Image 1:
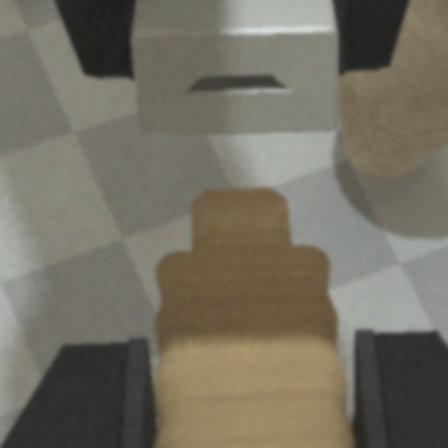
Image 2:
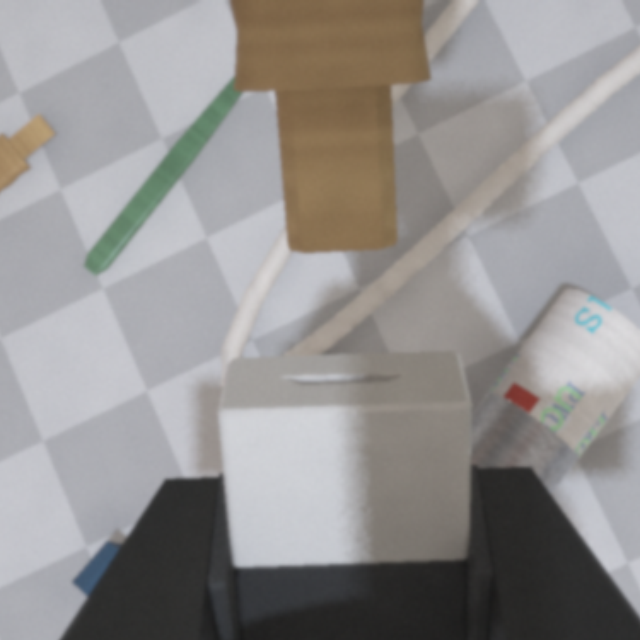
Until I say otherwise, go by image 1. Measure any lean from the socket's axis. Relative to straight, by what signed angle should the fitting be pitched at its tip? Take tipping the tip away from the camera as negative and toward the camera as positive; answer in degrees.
-3°
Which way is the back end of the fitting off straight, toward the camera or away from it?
Away from the camera, by 3°.
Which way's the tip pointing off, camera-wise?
Toward the camera.
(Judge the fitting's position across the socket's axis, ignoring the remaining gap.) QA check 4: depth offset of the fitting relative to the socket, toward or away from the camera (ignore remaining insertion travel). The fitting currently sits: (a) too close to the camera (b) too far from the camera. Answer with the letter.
b
